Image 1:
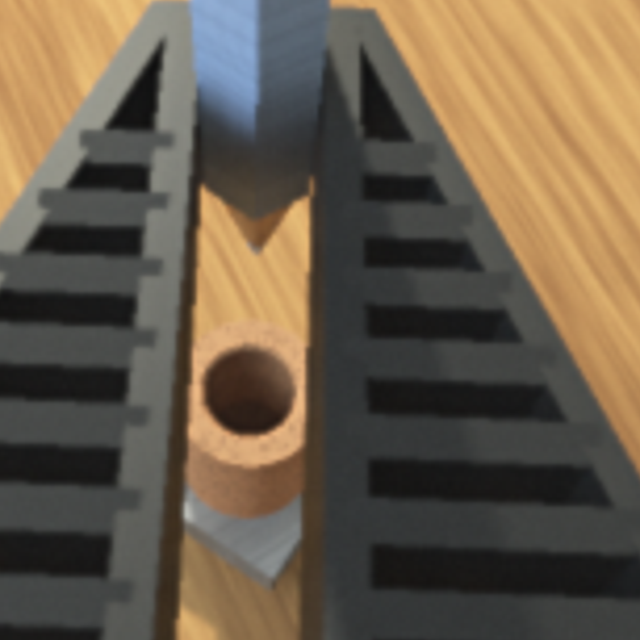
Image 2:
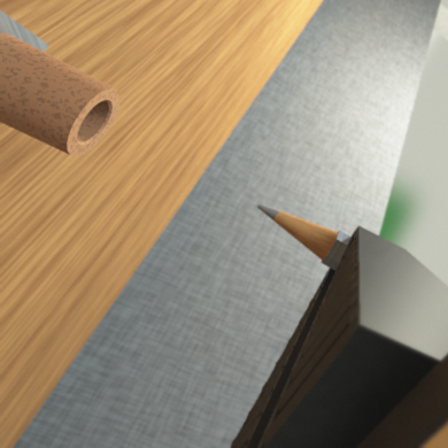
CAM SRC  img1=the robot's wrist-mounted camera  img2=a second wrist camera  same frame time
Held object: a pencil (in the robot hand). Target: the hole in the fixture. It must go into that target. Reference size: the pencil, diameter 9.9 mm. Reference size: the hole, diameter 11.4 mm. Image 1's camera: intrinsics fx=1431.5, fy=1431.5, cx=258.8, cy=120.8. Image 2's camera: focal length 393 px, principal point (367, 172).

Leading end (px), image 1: (256, 249)
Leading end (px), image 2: (258, 205)
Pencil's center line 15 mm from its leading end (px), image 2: (307, 233)
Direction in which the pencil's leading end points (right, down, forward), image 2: [-0.85, -0.51, -0.11]
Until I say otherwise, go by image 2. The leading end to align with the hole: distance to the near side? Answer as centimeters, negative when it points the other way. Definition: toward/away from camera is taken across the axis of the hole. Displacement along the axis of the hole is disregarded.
-0.09
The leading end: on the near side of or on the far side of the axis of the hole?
Near side
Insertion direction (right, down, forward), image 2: [-0.86, -0.47, -0.22]
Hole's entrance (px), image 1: (250, 390)
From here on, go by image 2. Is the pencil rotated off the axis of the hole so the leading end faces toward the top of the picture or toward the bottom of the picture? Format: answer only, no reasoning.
Up
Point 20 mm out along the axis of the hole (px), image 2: (175, 161)
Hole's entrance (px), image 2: (95, 122)
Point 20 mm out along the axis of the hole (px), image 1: (252, 329)
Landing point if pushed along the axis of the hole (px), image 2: (92, 123)
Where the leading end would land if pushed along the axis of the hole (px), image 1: (249, 399)
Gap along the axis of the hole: 4.31 cm
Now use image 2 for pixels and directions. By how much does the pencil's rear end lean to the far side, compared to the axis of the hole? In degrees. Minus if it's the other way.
-6
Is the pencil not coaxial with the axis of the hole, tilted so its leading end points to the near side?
No
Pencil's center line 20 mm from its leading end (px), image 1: (258, 173)
